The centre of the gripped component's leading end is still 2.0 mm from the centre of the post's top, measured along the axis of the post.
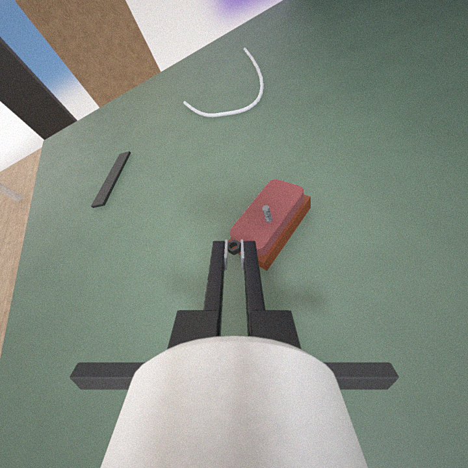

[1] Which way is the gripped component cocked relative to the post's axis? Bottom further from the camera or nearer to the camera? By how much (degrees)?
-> Can't tell exactly from this view: probably between 21° nearer and 9° further. I'd look again from closer, or from another side.
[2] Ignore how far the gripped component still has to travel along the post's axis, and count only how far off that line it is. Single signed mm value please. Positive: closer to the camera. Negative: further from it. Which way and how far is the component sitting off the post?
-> 28
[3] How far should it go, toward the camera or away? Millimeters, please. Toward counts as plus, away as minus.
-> -28 mm
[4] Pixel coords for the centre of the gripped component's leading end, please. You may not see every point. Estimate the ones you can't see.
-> x=235, y=249
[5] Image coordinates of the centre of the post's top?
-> x=265, y=207
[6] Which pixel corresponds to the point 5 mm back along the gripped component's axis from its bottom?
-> x=233, y=245
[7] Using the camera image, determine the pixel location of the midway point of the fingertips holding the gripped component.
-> x=234, y=245
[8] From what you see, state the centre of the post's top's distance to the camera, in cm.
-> 17.6 cm
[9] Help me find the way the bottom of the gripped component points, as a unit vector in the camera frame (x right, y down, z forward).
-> [0.28, 0.65, 0.71]
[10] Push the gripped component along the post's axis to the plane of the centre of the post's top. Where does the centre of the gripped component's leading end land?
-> x=236, y=250
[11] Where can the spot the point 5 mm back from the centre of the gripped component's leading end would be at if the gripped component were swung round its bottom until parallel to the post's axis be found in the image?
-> x=233, y=246
